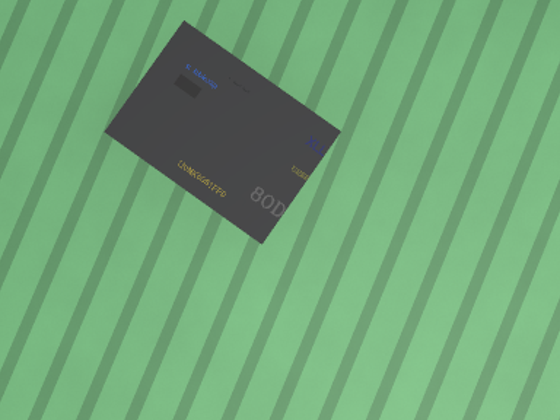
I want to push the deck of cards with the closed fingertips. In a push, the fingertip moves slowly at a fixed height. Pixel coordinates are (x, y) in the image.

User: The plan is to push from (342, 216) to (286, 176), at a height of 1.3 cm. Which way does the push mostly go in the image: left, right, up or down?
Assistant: left

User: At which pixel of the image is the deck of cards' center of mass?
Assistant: (223, 130)

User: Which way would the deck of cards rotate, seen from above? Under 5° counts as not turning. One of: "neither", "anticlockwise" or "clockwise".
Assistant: neither
